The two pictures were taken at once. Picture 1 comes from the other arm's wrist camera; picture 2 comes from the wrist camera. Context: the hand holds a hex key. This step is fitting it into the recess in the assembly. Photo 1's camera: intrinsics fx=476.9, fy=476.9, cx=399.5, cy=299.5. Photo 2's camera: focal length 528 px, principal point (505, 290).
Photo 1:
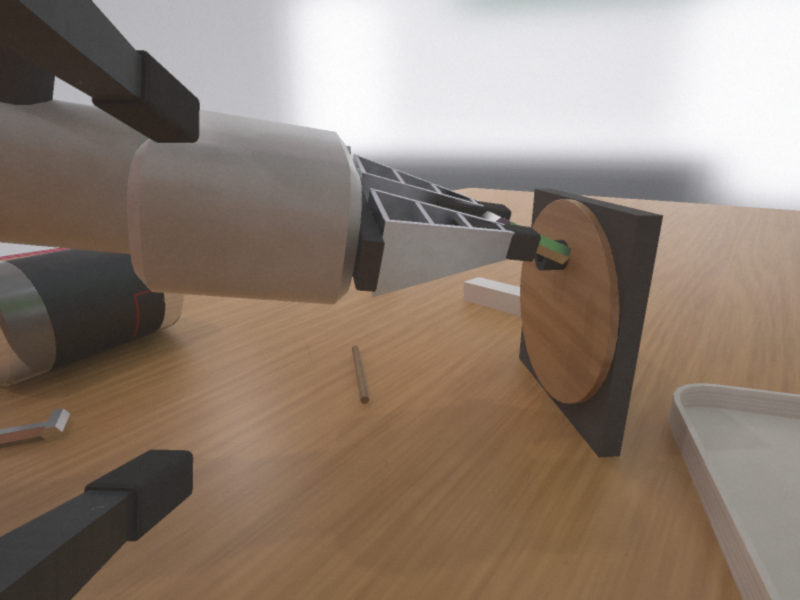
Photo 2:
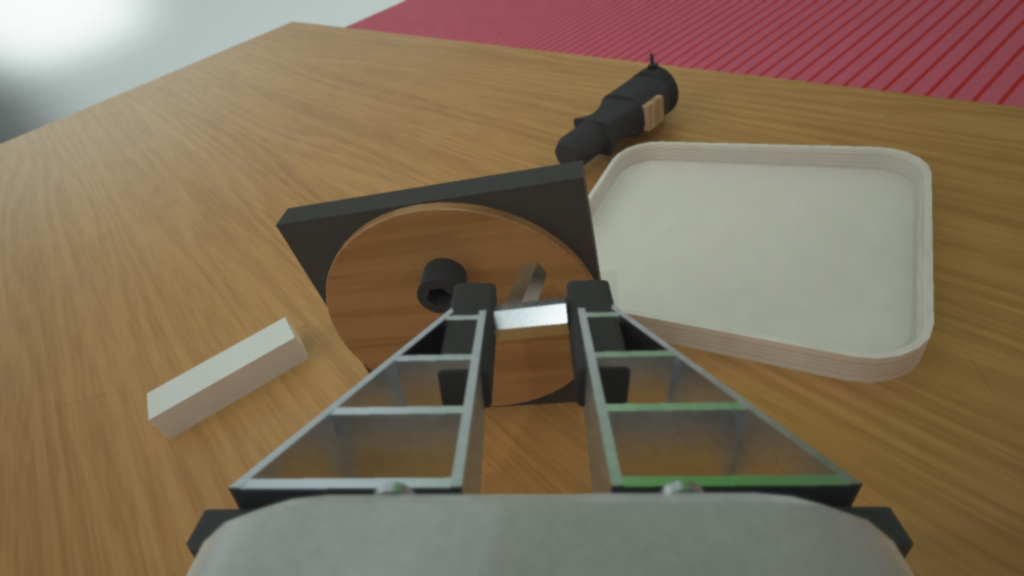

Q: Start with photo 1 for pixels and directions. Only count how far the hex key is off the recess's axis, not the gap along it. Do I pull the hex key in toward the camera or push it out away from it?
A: Push it out away from the camera, 32.3 mm.
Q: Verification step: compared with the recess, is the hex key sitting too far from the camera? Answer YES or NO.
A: NO
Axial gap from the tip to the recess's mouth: 2.9 mm
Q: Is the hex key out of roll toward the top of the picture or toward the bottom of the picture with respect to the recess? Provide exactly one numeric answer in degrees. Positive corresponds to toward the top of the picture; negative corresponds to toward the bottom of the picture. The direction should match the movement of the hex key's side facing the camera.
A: 0
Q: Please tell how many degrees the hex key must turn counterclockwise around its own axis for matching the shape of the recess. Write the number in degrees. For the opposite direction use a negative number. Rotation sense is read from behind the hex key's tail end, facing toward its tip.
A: 0
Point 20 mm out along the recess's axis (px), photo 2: (426, 345)
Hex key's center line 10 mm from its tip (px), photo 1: (544, 246)
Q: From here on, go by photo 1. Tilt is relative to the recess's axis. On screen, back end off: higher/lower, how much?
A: Higher, 22°
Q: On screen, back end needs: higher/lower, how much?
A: Lower, 22°
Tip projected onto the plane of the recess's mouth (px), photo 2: (533, 267)
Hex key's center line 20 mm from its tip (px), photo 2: (523, 298)
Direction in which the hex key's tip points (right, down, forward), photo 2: [0.17, -0.33, 0.93]
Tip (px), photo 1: (565, 255)
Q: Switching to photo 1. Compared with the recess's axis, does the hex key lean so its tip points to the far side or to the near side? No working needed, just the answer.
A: Far side
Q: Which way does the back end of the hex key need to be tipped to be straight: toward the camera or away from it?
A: The back end needs to be tipped away from the camera.
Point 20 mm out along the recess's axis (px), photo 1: (499, 256)
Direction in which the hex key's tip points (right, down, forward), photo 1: [0.91, 0.34, 0.23]
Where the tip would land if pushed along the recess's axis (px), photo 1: (572, 255)
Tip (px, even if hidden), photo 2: (533, 274)
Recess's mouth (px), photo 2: (439, 297)
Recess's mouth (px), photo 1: (540, 255)
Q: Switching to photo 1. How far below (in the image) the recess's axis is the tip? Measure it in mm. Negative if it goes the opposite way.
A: 0.3
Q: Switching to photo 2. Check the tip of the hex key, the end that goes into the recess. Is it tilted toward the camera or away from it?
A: Away from it
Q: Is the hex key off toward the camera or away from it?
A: toward
